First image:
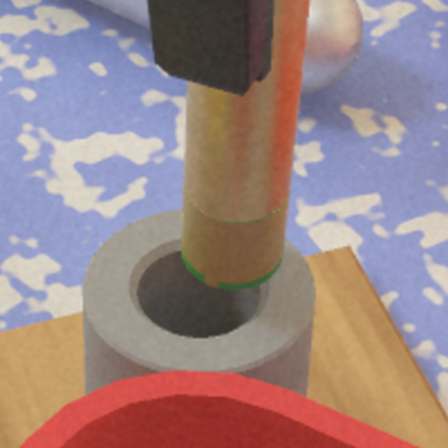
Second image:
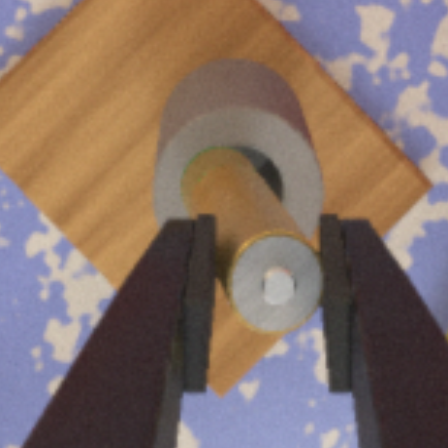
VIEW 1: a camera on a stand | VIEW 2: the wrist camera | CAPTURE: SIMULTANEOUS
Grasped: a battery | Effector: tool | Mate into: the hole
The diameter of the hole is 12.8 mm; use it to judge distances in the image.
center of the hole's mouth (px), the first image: (199, 286)
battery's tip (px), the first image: (232, 250)
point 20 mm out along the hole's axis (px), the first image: (203, 140)
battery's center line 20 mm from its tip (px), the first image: (241, 122)
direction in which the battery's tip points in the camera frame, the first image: [0.00, 0.53, 0.84]
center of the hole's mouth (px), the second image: (238, 194)
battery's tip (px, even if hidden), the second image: (218, 185)
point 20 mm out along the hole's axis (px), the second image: (243, 243)
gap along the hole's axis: 3.6 mm
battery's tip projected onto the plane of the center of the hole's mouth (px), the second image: (217, 177)
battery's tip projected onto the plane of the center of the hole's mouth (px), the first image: (231, 275)
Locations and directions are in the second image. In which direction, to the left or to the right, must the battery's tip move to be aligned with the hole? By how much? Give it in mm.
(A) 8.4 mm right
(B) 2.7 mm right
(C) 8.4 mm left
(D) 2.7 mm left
B
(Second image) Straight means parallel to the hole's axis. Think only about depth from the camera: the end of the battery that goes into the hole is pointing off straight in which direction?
Away from the camera
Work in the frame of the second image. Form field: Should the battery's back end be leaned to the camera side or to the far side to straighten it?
The back end should be leaned 3° to the far side.
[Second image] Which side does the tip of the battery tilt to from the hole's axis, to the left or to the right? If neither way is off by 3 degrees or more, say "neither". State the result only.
left
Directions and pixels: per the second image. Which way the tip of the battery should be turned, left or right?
It should be turned to the right.
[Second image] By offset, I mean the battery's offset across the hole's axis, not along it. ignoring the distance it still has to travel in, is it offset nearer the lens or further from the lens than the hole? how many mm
nearer the lens, 2.5 mm
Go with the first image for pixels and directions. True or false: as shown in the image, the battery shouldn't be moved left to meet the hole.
False
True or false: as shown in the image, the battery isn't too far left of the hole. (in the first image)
True
